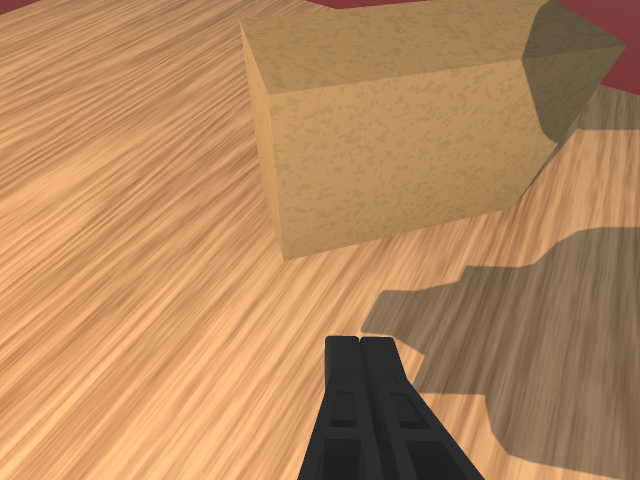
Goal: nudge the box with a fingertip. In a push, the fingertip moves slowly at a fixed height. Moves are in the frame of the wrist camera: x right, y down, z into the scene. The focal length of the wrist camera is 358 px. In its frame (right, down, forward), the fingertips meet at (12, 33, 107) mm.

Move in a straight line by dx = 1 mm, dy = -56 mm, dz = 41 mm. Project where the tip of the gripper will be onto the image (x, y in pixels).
(349, 183)

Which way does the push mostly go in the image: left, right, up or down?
up

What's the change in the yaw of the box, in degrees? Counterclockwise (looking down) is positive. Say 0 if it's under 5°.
-21

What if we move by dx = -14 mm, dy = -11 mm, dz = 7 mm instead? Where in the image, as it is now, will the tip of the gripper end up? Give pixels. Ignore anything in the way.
(313, 308)
